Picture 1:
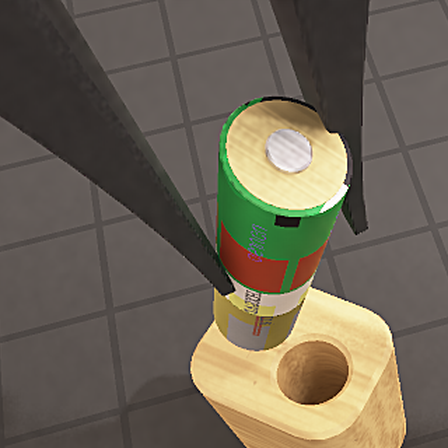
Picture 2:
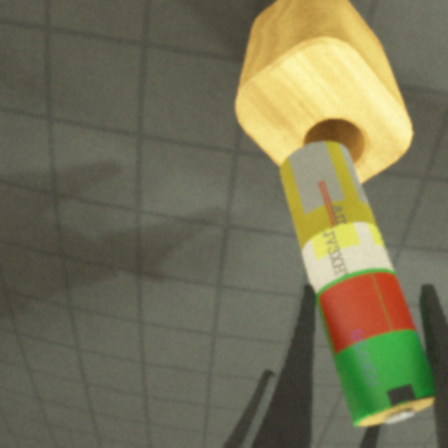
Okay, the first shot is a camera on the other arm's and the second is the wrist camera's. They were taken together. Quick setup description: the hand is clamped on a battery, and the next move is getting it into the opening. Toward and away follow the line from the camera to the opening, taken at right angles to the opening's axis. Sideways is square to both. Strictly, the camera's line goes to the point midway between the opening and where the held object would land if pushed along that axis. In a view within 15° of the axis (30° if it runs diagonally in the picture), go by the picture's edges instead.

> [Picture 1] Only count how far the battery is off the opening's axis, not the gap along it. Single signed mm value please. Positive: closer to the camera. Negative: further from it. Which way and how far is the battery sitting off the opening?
-8.1

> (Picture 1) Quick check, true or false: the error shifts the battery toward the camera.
False

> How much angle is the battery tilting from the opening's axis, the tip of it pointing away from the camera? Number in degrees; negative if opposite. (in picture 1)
19

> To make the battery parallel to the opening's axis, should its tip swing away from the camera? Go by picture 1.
No

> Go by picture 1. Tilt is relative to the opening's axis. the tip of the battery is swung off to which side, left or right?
left

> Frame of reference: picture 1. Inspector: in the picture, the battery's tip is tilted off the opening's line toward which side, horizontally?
Left

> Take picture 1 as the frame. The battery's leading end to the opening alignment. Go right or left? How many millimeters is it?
Right, 6.5 mm

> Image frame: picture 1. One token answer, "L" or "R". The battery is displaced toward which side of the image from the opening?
L
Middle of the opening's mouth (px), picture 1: (311, 369)
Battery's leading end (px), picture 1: (255, 313)
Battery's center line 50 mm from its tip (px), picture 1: (277, 207)
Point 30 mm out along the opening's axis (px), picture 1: (284, 306)
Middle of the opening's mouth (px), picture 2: (334, 147)
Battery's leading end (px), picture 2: (314, 163)
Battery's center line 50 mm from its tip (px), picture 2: (375, 347)
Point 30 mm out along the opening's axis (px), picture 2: (341, 212)
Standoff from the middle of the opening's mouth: 20.2 mm
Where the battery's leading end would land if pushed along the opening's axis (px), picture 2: (312, 123)
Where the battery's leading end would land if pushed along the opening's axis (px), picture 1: (276, 355)
